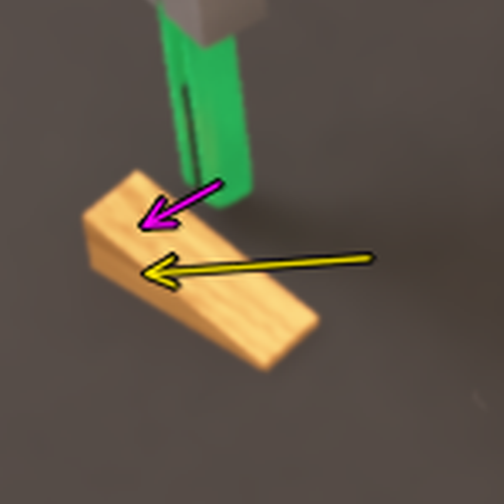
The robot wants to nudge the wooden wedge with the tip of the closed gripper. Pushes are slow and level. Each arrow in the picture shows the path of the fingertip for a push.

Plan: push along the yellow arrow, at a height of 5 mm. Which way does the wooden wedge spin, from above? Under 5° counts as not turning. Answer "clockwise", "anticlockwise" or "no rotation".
clockwise
